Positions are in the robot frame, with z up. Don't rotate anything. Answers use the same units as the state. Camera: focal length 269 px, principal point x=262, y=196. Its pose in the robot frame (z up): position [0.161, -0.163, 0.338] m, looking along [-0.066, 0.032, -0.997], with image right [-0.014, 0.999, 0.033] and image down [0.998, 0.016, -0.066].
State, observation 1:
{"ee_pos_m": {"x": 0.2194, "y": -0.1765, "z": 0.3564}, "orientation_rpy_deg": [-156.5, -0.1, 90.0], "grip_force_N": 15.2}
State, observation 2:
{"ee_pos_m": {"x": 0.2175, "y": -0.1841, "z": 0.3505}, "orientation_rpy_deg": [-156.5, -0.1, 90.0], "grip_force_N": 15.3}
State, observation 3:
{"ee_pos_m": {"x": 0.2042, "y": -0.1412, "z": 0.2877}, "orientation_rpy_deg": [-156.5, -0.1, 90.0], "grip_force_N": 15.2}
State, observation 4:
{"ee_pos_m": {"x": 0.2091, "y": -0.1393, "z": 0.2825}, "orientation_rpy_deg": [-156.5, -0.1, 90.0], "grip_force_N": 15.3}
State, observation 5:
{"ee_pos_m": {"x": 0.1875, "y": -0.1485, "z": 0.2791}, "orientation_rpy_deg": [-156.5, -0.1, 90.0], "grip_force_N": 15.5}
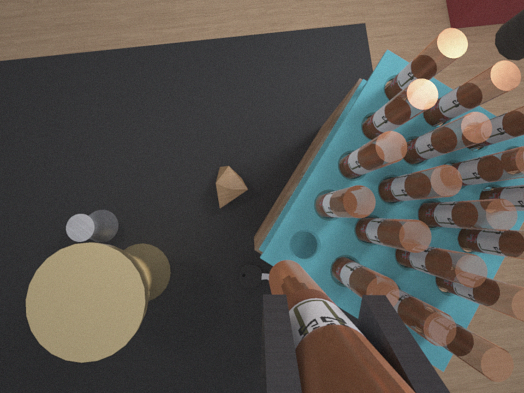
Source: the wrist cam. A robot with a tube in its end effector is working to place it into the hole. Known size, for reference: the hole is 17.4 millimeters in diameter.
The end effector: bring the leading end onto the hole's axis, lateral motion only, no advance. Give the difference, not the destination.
{"x": -0.0067, "y": 0.0188, "z": 0.0000}
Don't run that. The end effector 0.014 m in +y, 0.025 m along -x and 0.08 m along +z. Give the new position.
{"x": 0.1625, "y": -0.1345, "z": 0.3591}
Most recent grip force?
15.5 N
